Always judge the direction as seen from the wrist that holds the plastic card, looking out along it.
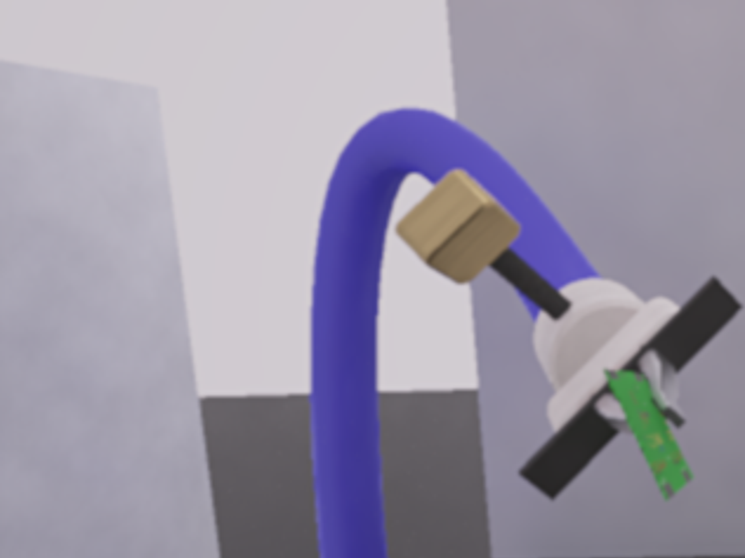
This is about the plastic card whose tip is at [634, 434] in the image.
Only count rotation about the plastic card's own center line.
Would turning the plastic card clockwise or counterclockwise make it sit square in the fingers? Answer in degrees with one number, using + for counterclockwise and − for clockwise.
-19
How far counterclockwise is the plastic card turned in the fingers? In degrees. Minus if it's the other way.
19
